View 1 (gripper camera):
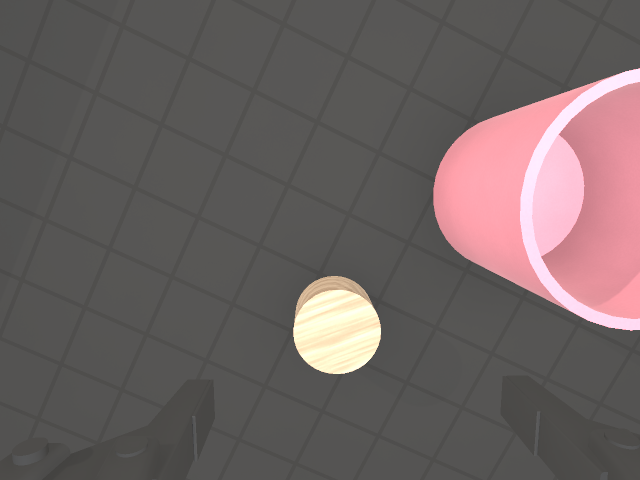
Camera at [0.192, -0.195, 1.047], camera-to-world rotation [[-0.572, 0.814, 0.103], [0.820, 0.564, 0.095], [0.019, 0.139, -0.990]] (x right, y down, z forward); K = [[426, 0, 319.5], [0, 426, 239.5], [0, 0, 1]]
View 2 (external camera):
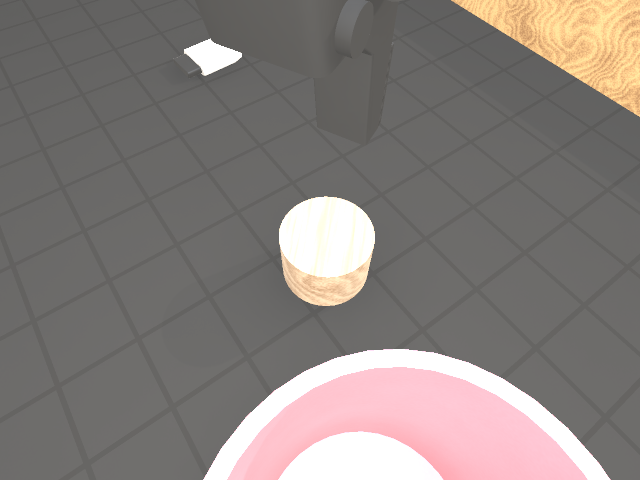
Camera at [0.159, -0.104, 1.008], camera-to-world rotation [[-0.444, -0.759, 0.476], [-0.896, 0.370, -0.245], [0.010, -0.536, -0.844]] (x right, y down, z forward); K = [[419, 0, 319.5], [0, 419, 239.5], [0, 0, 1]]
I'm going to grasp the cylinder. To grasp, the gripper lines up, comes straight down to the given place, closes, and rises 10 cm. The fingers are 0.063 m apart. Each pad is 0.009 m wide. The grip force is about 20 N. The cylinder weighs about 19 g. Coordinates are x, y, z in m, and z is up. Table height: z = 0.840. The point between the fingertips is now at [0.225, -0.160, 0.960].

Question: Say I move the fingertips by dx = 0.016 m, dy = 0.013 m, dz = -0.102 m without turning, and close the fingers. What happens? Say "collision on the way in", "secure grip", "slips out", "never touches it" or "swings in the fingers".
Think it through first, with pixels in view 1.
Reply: Open fingertips: [269, 328] and [405, 327]
Their height above the table: 0.018 m
Way in: clear.
The fingers overlap it by 0.009 m from their tips.
Width at the pads: 0.037 m
Once gripped, the pads press on it head-on.
Weight: about 19 g
Center of mass: [335, 322], 0.001 m horizontally from the middle of where it's gripped
The pads can hold that.
Answer: secure grip
